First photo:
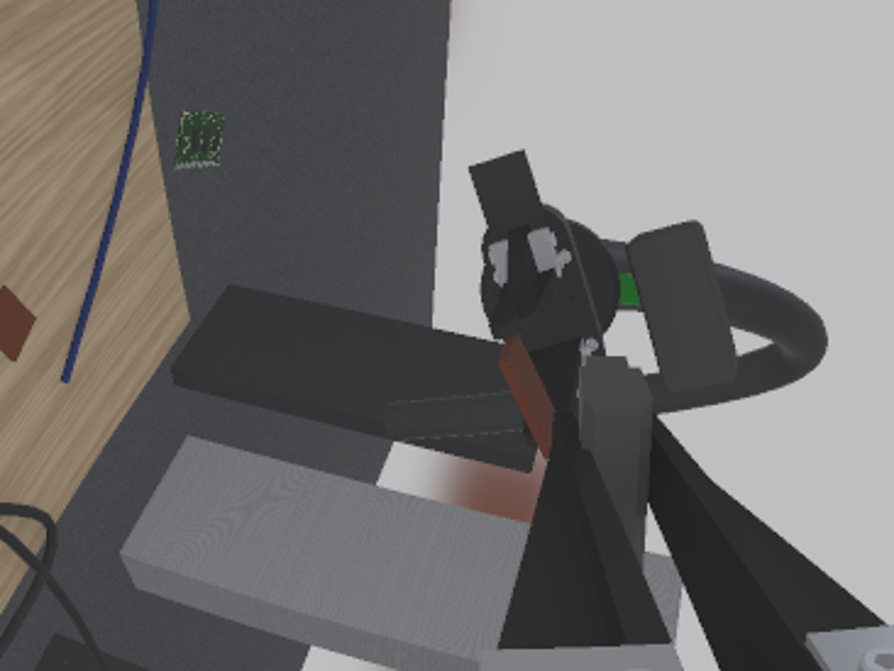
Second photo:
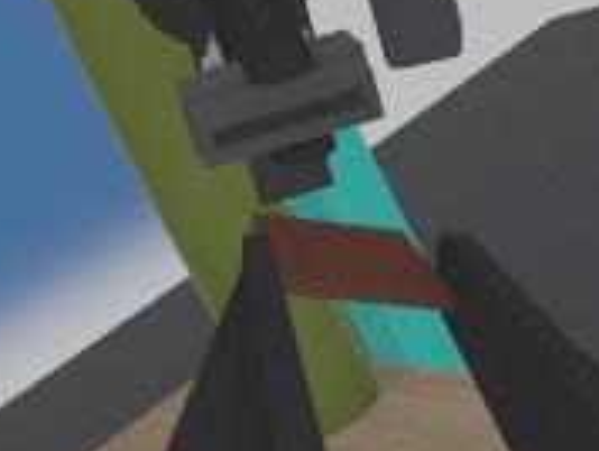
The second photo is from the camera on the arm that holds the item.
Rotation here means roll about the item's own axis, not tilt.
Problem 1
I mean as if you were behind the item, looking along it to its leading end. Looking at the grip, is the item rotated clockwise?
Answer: yes

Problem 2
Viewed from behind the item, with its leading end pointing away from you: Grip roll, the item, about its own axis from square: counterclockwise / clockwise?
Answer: clockwise

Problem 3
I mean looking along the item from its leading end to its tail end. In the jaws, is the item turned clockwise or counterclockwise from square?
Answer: counterclockwise
